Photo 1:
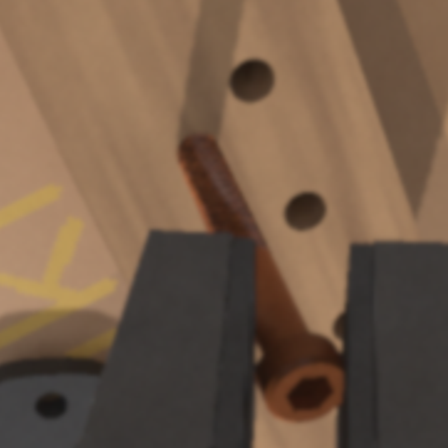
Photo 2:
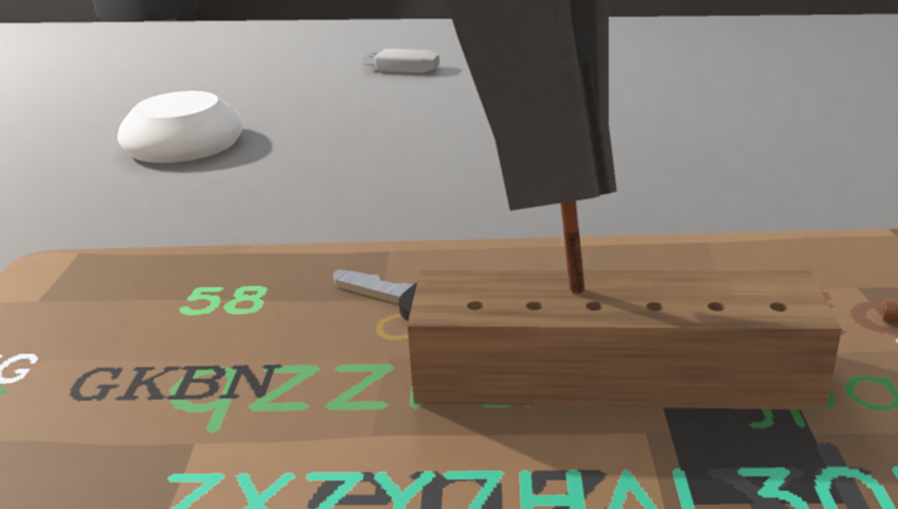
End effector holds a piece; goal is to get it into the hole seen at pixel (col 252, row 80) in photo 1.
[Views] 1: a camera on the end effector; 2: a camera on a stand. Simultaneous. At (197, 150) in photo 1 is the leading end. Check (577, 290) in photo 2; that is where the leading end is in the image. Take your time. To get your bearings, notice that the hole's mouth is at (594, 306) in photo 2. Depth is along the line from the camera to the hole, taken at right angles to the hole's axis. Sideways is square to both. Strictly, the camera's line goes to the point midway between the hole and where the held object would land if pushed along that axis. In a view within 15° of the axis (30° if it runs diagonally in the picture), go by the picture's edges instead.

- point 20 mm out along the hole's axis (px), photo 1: (322, 182)
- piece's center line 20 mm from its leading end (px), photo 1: (260, 288)
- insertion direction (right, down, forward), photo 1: [-0.34, -0.31, 0.89]
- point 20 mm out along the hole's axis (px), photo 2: (596, 233)
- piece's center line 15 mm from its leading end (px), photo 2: (571, 237)
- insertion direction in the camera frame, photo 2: [0.05, 0.88, 0.47]
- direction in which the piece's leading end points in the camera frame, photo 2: [0.15, 0.89, 0.43]
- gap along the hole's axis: 0 mm
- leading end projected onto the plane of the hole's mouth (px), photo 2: (577, 291)
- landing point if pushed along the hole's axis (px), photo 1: (196, 148)
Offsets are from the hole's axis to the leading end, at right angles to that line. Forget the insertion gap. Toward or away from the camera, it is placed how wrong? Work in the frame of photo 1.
Too far away from the camera
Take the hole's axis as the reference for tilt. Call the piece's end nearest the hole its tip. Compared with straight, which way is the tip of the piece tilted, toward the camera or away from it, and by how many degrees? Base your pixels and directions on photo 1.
Toward the camera, 6°
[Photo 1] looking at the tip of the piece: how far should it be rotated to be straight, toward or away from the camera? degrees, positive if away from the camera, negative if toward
+6°
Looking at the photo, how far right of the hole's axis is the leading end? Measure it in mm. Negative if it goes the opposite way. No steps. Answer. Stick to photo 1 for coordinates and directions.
-7
